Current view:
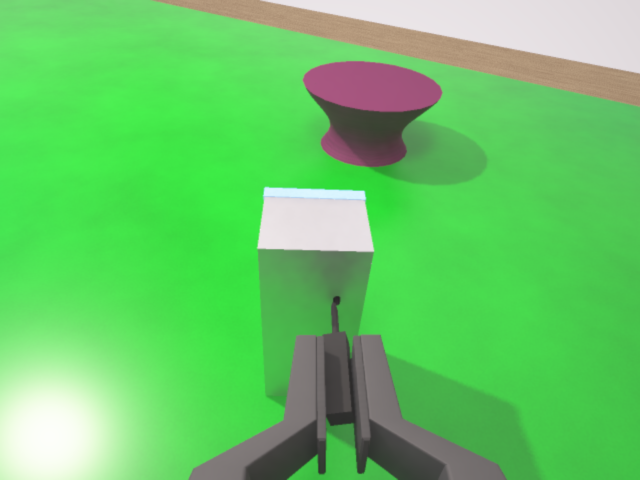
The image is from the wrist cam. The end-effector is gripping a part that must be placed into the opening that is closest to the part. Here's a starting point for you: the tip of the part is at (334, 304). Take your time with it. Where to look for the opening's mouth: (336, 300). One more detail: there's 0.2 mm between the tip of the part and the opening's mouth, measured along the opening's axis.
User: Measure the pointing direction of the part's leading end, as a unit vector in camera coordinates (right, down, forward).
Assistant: [-0.02, -0.68, 0.74]
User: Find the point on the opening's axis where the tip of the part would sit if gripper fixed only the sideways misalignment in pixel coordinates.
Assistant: (336, 301)
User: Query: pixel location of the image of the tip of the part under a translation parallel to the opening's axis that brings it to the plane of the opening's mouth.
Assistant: (334, 304)
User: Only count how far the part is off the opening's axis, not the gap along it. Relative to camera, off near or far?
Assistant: Far
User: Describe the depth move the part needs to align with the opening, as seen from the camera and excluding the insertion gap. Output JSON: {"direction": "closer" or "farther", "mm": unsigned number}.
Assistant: {"direction": "closer", "mm": 1.3}
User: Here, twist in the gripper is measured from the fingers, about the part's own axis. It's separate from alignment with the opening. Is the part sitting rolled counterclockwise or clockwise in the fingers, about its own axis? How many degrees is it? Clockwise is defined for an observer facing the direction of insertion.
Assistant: Can't tell exactly from this view: probably between 9° clockwise and 19° counterclockwise. A closer look or another angle would help.
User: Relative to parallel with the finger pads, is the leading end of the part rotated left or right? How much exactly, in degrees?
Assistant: 0°
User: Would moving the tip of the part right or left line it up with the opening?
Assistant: Right
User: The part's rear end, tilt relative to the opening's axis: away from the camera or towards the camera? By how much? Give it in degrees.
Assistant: 2° away
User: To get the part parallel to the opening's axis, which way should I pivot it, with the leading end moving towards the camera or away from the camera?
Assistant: Away
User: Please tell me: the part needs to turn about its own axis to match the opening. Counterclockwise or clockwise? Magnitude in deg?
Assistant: Unclear from this view: somewhere between 33° clockwise and 5° clockwise. A closer look or another angle would help.
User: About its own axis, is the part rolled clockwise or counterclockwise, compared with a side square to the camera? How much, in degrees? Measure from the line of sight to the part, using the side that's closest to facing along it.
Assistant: Can't tell exactly from this view: somewhere between 1° counterclockwise and 29° counterclockwise. I'd look again from closer, or from another side.
